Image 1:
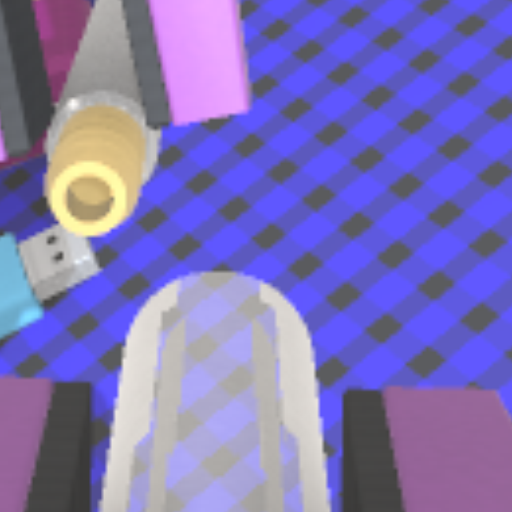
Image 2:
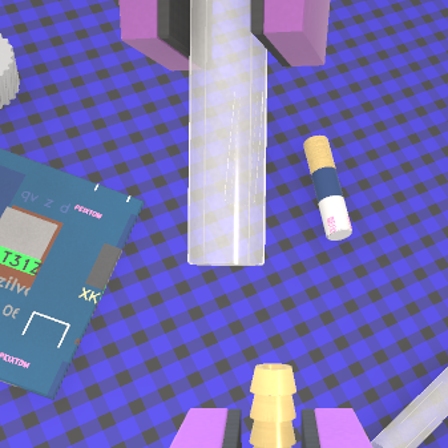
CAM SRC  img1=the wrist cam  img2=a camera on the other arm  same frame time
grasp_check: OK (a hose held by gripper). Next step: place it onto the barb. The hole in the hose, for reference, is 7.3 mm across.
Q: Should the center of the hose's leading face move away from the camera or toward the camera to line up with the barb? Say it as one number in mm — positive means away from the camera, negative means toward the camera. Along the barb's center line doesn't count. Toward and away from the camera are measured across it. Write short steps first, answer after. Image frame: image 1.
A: Image 1: leading end at [218, 361], barb at [89, 198]
Image 2: leading end at [226, 264], barb at [273, 366]
Let g be the gap along the axis, d the offset away from image 1's camera, and s the offset to the right in image 1
s ≈ 10.0 mm
In image 1 it looks 8.0 mm out along the axis: 0.26 g + 0.96 d - 0.12 s = 8.0
In image 2 it looks 16.0 mm out along the axis: 0.98 g + 0.17 d + 0.06 s = 16.0
Solving: g = 14.7 mm, d = 5.6 mm
Answer: -5.6
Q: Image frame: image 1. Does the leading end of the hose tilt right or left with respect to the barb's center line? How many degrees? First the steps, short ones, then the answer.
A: Leading end at [218, 361]
20 mm back along its center line: [215, 481]
If it were straight, that would be at [215, 481]
The difference has a component of 0.0 px right
At about 18.12 px/mm, that's 0.0 / 18.12 = 0.0 mm
Its tail end leans asin(0.0 / 20) = 0° that way
Answer: 0°
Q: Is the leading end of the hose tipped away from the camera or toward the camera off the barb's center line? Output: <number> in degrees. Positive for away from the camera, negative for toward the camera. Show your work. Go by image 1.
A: If it were straight, the hose would be seen about 19° from end-on
It's seen about 19° from end-on
Its tail end leans 19 - 19 = 0°
Answer: 0
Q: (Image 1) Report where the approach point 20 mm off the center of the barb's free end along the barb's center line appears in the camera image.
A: [67, 282]
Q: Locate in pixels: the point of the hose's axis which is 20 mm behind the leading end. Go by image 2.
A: [227, 137]
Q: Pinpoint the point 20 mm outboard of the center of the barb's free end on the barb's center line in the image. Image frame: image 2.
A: [275, 231]
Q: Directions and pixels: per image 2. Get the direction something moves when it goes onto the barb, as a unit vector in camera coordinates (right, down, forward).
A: [-0.01, 1.00, 0.03]
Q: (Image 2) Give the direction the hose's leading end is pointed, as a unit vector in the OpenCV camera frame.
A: [-0.01, 1.00, 0.03]
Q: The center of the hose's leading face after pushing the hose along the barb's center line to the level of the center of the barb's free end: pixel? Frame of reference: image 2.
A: [225, 356]
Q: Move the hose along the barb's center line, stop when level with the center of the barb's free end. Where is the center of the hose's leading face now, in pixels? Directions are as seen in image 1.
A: [219, 292]
